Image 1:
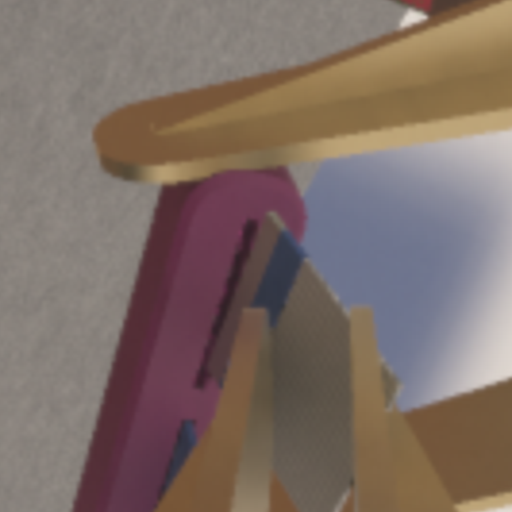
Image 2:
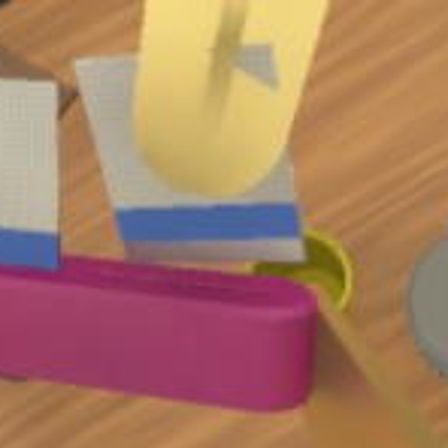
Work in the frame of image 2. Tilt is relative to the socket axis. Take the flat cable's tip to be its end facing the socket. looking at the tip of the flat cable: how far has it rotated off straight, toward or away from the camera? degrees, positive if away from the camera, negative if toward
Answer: +16°
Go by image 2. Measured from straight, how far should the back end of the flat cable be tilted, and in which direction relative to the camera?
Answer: 16°, away from the camera
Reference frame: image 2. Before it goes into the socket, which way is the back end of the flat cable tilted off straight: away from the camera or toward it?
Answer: The back end is tilted 16° toward the camera.
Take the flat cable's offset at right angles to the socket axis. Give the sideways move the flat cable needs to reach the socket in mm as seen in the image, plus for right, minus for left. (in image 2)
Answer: -4.9 mm
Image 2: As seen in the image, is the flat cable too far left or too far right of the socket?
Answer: Too far right
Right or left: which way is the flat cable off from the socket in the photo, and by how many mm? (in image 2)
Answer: Right, 4.9 mm
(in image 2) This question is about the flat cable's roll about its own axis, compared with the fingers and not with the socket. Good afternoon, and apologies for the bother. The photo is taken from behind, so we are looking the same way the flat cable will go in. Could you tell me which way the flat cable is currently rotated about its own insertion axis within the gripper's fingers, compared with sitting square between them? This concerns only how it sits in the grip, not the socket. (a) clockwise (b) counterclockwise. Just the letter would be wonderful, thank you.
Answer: a
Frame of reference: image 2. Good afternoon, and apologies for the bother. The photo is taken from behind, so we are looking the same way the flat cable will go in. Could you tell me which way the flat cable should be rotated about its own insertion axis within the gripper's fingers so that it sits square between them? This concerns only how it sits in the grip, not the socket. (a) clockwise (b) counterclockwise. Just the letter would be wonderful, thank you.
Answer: b
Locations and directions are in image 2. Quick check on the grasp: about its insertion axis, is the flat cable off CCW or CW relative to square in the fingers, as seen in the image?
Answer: CW
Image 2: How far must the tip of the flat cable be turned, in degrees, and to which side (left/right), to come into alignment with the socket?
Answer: 12 degrees, left
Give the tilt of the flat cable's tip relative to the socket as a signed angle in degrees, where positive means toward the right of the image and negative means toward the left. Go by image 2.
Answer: +12°
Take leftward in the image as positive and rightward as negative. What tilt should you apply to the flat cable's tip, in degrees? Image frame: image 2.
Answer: 12°
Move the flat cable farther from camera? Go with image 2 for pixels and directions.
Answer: Yes
